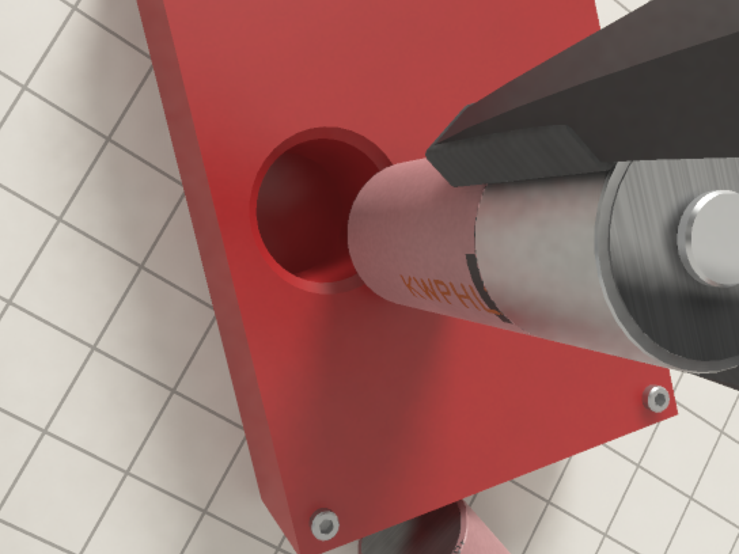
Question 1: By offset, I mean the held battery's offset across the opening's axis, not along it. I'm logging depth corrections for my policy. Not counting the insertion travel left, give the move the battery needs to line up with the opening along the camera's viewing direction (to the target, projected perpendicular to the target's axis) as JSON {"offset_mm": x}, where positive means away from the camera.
{"offset_mm": -14.8}

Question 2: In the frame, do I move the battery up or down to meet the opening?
up
